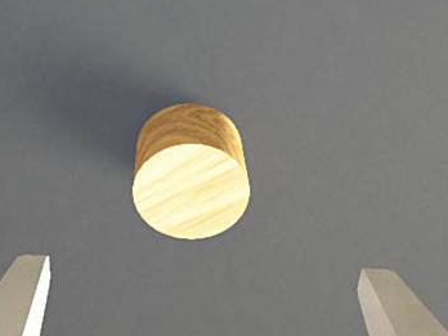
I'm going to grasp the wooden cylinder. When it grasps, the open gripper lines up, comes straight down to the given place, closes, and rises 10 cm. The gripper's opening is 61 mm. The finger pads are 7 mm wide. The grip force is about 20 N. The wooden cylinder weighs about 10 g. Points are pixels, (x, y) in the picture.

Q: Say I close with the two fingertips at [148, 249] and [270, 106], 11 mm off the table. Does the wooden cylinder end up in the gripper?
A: Yes
